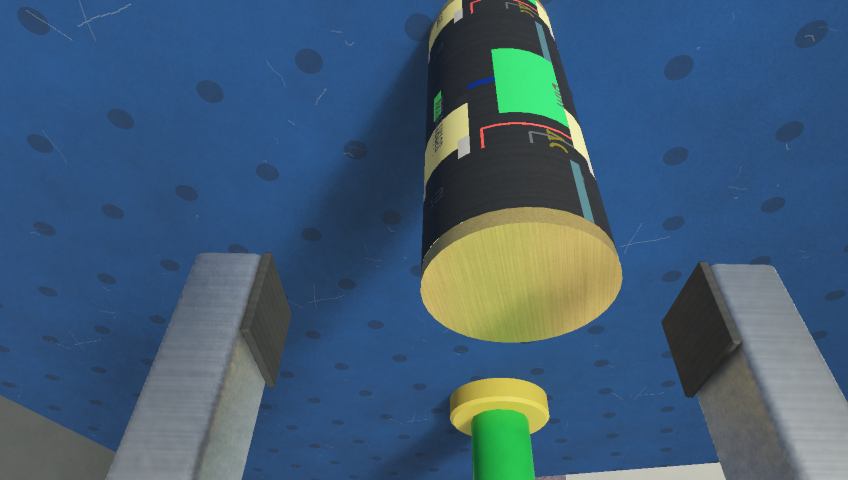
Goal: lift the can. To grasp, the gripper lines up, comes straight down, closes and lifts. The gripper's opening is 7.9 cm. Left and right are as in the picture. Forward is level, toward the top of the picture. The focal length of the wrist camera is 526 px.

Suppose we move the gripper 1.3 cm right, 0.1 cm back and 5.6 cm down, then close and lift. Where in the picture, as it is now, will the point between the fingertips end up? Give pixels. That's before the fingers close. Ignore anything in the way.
(516, 126)

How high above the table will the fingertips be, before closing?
9.9 cm

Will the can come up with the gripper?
No.
